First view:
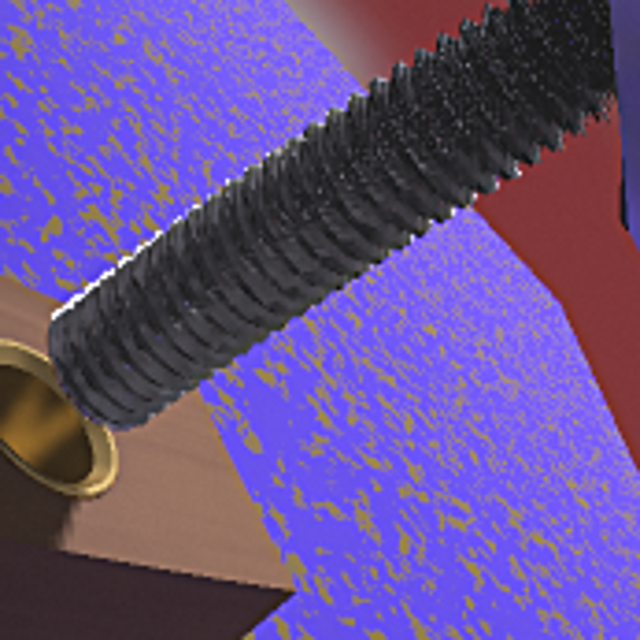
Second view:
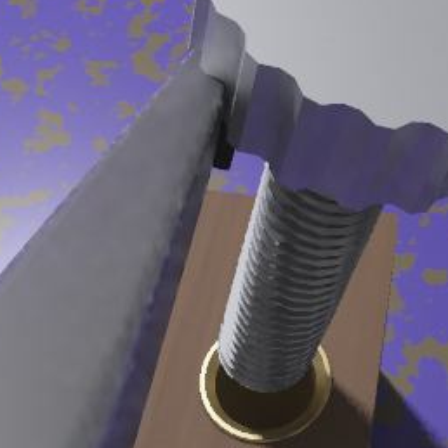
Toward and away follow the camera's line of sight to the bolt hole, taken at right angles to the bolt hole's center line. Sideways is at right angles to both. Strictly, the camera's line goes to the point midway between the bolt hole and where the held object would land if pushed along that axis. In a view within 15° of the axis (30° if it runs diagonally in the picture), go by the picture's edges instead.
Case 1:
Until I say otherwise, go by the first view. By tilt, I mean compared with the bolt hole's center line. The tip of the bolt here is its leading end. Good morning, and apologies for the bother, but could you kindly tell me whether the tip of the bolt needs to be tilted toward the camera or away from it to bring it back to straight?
Toward
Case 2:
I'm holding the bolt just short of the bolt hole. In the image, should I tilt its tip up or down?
Down
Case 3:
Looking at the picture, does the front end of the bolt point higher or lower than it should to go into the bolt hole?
higher
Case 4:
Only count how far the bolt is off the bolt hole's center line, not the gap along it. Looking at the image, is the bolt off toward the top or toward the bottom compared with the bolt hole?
It's off toward the bottom of the image.
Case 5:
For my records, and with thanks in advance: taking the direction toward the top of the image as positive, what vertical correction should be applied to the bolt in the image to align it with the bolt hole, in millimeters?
+1.1 mm
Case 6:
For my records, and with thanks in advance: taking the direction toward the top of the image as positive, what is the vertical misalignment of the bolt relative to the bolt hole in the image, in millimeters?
-1.1 mm
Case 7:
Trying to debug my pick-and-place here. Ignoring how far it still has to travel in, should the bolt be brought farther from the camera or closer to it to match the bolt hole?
Closer
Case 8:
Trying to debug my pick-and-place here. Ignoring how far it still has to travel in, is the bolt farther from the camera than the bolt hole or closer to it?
Farther
